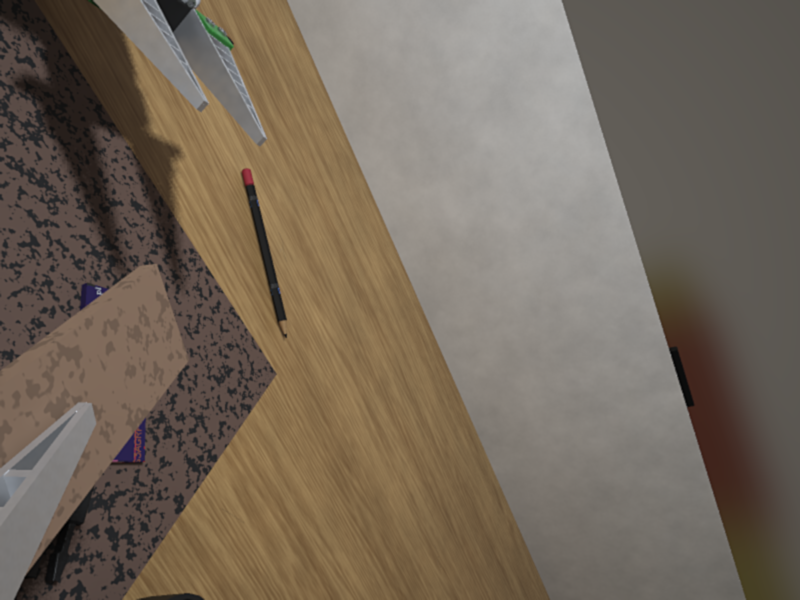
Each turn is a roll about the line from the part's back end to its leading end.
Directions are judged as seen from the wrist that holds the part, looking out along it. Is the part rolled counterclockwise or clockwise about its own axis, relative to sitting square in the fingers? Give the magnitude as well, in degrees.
9.5° counterclockwise
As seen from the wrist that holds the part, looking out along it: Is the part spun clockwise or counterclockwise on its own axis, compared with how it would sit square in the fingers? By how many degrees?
9.5° counterclockwise
